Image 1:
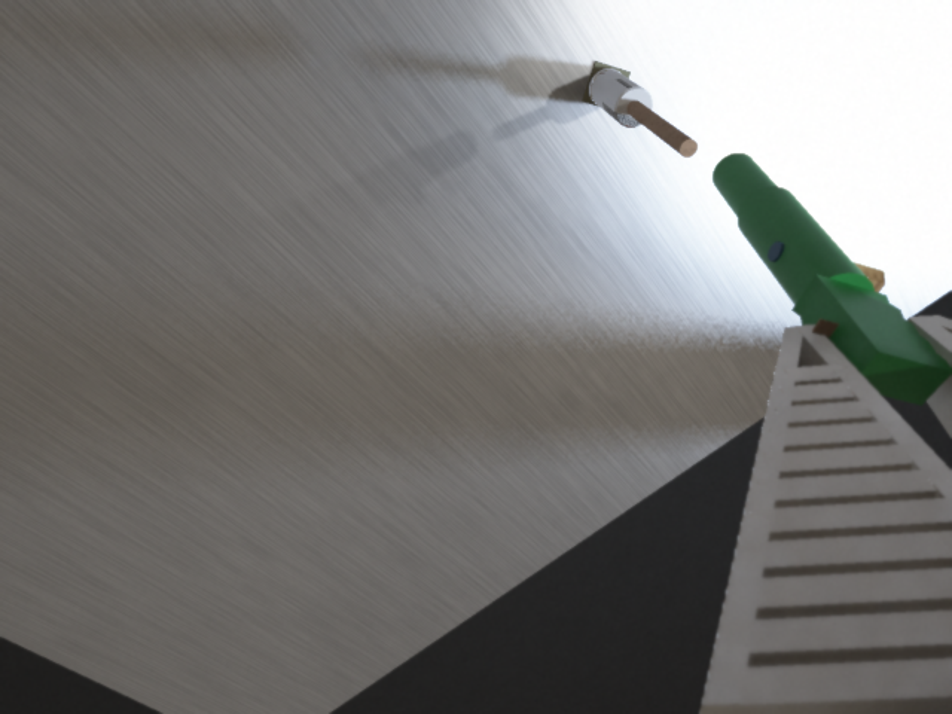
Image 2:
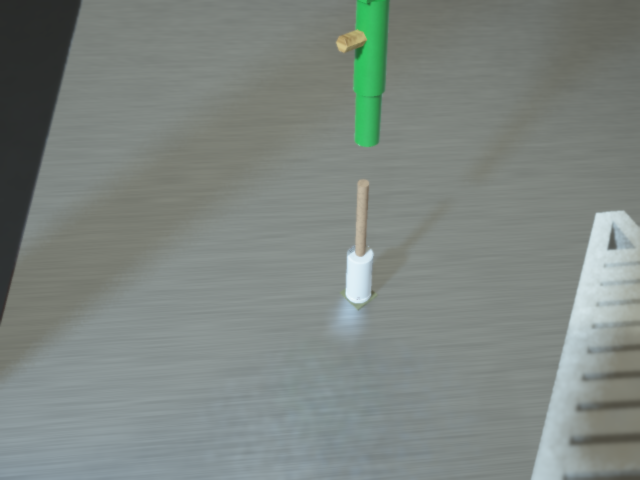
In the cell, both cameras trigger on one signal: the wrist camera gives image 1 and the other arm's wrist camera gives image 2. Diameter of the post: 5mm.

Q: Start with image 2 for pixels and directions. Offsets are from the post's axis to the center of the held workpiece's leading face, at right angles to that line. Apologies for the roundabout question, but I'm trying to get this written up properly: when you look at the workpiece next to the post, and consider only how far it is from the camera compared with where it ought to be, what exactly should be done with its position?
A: Move it farther from the camera

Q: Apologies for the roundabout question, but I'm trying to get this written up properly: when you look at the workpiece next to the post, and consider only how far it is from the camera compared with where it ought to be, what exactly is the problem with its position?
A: It's too close to the camera

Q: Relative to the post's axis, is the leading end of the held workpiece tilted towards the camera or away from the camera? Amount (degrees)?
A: towards, 8°

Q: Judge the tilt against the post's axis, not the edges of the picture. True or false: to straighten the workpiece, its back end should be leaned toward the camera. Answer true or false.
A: true

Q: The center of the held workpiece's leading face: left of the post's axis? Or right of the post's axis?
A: right

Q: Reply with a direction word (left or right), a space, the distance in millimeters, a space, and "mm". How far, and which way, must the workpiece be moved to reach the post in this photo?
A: left 0.7 mm

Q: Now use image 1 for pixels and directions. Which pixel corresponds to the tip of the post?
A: [689, 148]

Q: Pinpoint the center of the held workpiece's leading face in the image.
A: [733, 172]

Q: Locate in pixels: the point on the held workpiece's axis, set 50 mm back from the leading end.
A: [821, 281]

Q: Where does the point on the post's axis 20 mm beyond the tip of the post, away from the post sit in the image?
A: [720, 172]

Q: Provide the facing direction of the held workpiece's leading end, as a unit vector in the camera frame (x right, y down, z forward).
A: [0.01, -0.61, 0.80]

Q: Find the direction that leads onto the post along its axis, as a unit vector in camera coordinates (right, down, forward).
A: [-0.11, -0.55, 0.83]

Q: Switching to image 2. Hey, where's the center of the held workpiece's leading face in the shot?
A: [367, 140]

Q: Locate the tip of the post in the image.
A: [363, 183]

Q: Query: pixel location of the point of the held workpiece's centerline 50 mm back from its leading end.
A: [372, 16]

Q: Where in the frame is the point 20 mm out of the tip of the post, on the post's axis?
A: [365, 147]

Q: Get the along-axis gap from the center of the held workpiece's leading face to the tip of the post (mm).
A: 24.6 mm

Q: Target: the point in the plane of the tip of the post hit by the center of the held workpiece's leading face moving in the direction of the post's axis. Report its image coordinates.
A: [364, 185]

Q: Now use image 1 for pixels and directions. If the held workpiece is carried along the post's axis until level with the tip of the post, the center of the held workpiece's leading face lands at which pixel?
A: [692, 143]
